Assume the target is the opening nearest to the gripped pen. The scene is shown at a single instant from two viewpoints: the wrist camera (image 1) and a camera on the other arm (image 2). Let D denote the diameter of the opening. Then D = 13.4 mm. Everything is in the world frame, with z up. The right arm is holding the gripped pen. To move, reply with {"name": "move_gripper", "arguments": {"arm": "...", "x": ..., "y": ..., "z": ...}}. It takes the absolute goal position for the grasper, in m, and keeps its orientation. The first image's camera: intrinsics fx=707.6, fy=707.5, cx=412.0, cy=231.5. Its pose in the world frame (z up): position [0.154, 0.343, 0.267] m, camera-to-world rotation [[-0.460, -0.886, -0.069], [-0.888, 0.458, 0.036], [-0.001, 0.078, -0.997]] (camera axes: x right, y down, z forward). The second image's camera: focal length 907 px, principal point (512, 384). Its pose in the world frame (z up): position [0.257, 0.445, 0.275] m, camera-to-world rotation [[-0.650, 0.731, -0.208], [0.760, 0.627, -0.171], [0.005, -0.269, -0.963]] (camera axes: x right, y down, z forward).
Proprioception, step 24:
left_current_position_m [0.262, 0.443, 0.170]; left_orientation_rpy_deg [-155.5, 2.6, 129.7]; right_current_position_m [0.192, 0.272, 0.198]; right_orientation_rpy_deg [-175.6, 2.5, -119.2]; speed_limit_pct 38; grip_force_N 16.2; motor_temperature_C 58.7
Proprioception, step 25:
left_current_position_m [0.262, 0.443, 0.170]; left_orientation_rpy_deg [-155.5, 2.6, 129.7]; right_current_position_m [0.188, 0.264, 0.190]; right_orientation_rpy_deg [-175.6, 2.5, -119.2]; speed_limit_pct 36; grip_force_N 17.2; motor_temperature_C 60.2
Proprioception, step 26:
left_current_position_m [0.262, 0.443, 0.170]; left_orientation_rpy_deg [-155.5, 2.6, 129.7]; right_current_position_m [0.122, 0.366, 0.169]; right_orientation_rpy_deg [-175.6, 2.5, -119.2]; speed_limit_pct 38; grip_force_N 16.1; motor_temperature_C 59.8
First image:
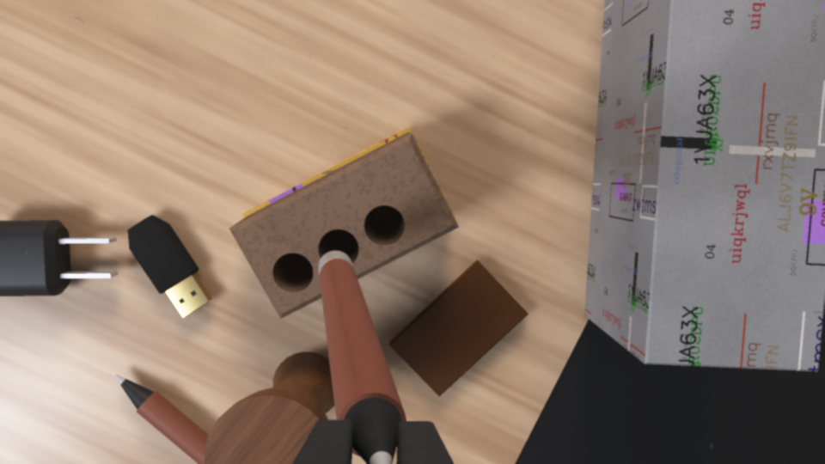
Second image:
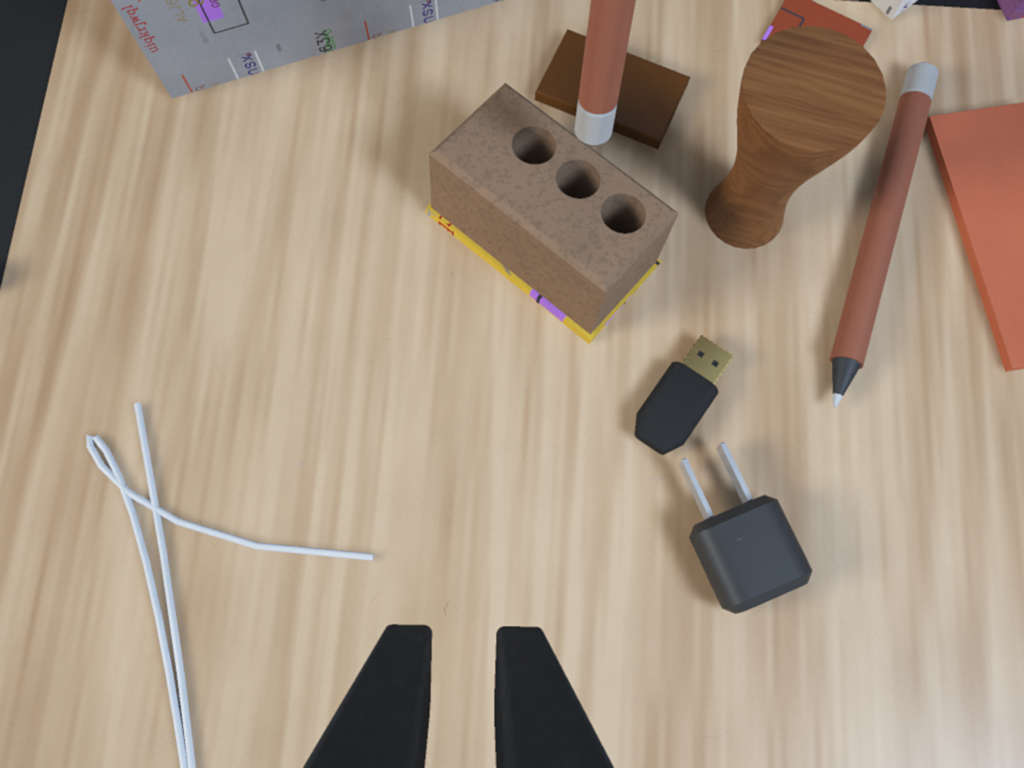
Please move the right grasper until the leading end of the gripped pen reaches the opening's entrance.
{"name": "move_gripper", "arguments": {"arm": "right", "x": 0.125, "y": 0.366, "z": 0.147}}

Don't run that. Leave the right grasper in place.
{"name": "move_gripper", "arguments": {"arm": "right", "x": 0.122, "y": 0.366, "z": 0.169}}
